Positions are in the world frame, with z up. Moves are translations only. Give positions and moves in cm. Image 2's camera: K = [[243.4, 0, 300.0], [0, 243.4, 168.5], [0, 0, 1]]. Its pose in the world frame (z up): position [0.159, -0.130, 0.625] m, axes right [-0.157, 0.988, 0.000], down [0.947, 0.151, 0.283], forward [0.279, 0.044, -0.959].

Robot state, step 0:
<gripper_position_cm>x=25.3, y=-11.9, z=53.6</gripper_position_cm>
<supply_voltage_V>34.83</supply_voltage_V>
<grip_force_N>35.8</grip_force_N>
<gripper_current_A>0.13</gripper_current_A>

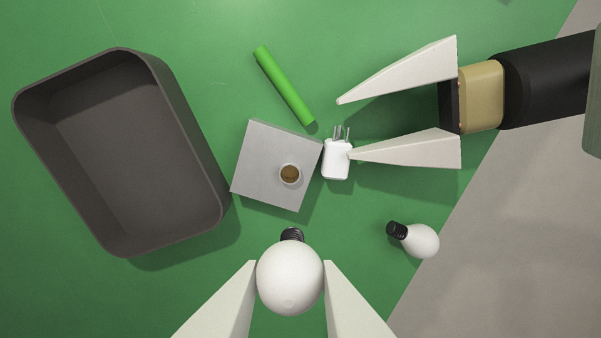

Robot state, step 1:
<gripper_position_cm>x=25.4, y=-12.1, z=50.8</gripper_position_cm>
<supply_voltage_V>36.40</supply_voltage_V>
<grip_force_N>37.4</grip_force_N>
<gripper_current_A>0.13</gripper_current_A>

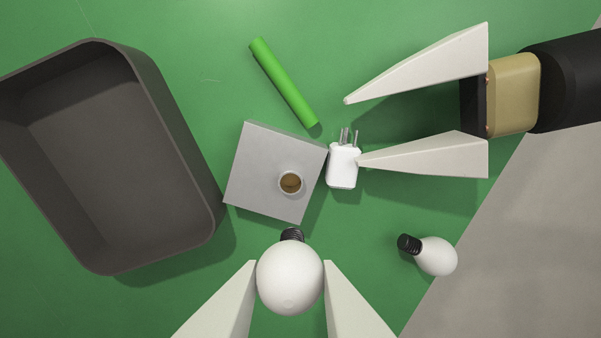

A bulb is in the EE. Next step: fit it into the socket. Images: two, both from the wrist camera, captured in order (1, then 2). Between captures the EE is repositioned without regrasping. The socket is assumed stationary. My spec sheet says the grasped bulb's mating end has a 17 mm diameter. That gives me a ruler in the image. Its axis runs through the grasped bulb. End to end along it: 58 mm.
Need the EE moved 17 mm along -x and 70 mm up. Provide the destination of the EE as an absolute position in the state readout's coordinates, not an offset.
x=23.7, y=-12.1, z=57.8
